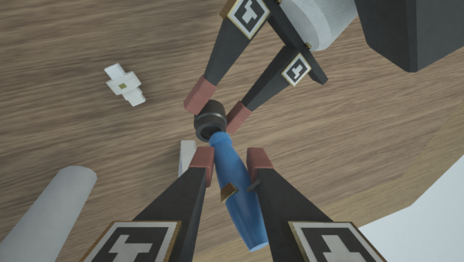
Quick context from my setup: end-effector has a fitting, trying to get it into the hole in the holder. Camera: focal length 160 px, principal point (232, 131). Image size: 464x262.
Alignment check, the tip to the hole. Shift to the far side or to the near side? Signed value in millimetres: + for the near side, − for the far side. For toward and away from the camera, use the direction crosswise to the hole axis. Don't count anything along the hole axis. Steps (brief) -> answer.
Tip at (218, 136), hole at (211, 133)
Gap along the axis ≈ 5.2 mm
Pushed straight in, it lands at (217, 131)
Its miss has a component of 1.7 px to the near side
Scale that way ≈ 0.96 px/mm
Offset = 1.7 / 0.96 = 1.8 mm
So: -1.8

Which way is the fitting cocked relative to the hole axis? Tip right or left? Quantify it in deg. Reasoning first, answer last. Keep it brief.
Tip at (218, 136)
50 mm back along its center line: (245, 209)
If it were straight, that would be at (226, 217)
The difference has a component of 19.3 px right
At about 2.16 px/mm, that's 19.3 / 2.16 = 8.9 mm
Its rear end leans asin(8.9 / 50) = 10° that way, so its tip points left
So: Left, 10°

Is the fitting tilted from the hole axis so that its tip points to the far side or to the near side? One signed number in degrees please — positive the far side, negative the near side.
5

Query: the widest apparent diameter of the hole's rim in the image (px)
21 px

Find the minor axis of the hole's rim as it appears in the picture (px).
14 px

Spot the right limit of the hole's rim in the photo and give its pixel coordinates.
(221, 132)

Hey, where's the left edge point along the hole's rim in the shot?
(200, 134)

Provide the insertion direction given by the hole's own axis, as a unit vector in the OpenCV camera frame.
[-0.13, -0.74, 0.66]
